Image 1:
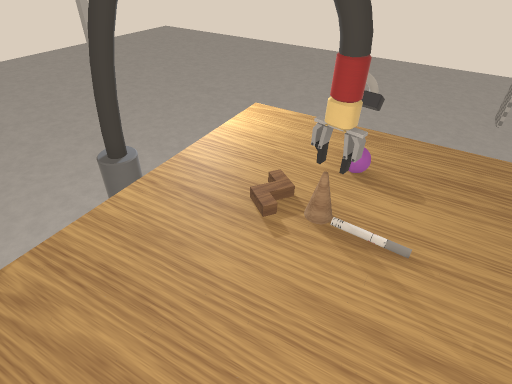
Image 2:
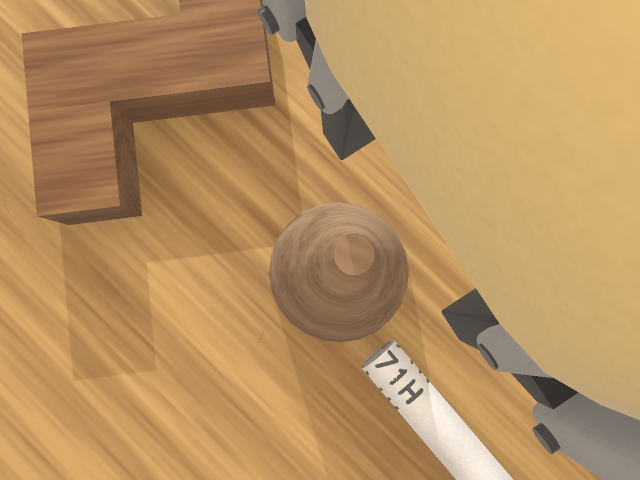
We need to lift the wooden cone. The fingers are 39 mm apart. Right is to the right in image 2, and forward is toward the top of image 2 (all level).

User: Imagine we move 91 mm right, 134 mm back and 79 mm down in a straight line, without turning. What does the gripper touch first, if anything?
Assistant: Nothing
